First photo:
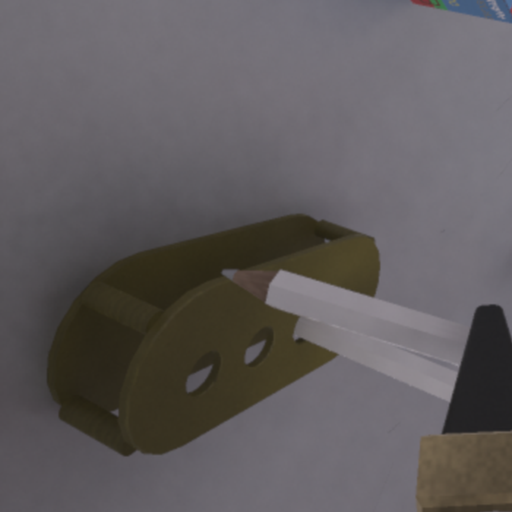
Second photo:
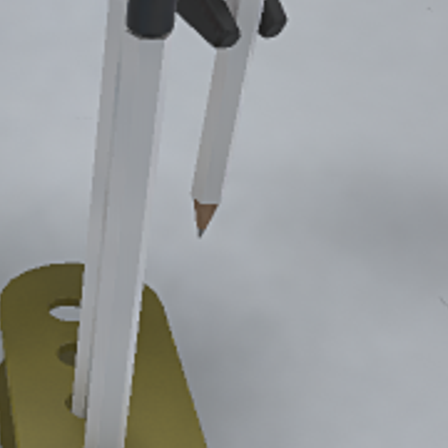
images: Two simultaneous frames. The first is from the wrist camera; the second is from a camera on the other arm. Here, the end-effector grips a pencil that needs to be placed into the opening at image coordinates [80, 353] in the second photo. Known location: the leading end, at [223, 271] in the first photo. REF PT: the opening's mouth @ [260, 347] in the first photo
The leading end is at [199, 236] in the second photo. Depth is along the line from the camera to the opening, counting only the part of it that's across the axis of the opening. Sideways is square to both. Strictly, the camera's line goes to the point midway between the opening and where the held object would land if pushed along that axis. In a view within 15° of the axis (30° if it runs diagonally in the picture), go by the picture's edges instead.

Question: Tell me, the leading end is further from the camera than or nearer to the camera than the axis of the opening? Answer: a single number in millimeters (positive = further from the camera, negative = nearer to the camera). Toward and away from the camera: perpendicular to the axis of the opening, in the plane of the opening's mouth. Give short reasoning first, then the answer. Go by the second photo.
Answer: The second photo: leading end at [199, 236], opening at [80, 353]
The first photo: leading end at [223, 271], opening at [260, 347]
Let g be the gap along the axis, d the offset away from the second photo's camera, and s the offset to the right in the second photo
s ≈ 21.3 mm
In the second photo it looks 27.2 mm out along the axis: 0.82 g + 0.56 d - 0.03 s = 27.2
In the first photo it looks -12.9 mm out along the axis: 0.84 g - 0.51 d - 0.18 s = -12.9
Solving: g = 10.3 mm, d = 34.7 mm
Answer: 34.7
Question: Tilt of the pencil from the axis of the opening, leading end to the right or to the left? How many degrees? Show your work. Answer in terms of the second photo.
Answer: Leading end at [199, 236]
50 mm back along its center line: [238, 34]
If it were straight, that would be at [231, 12]
The difference has a component of 8.0 px to the right
At about 5.36 px/mm, that's 8.0 / 5.36 = 1.5 mm
Its tail end leans asin(1.5 / 50) = 2° that way, so its leading end points to the left
Answer: Left, 2°
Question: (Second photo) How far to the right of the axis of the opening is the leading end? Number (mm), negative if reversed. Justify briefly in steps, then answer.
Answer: Leading end at [199, 236], opening at [80, 353]
Gap along the axis ≈ 10.0 mm
Pushed straight in, it lands at [194, 276]
Its miss has a component of 103.7 px to the right
Scale that way ≈ 4.88 px/mm
Offset = 103.7 / 4.88 = 21.2 mm
Answer: 21.2
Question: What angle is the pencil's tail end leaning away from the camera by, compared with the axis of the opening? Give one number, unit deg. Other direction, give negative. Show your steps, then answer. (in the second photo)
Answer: If it were straight, the pencil would be seen about 61° from end-on
It's seen about 51° from end-on
Its tail end leans 61 - 51 = 10° nearer to the camera, so its leading end points further from the camera
Answer: -10
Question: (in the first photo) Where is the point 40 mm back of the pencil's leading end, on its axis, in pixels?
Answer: [419, 332]
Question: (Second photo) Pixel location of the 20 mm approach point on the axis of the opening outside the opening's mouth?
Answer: [88, 268]
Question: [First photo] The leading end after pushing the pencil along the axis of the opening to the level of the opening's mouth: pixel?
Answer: [184, 255]
